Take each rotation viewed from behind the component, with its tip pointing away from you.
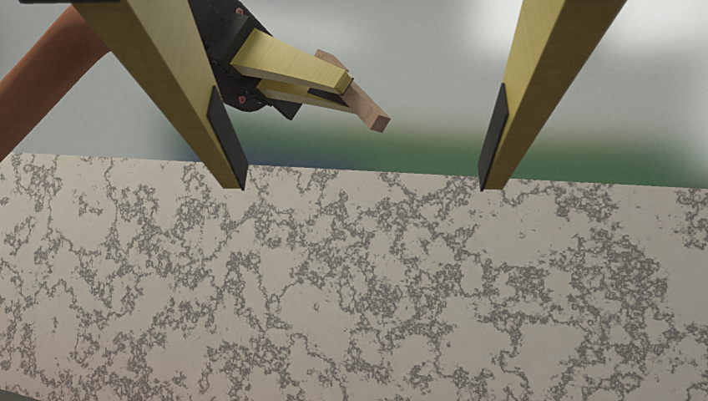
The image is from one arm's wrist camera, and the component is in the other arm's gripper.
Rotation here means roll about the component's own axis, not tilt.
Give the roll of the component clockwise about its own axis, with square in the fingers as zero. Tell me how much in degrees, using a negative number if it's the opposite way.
23
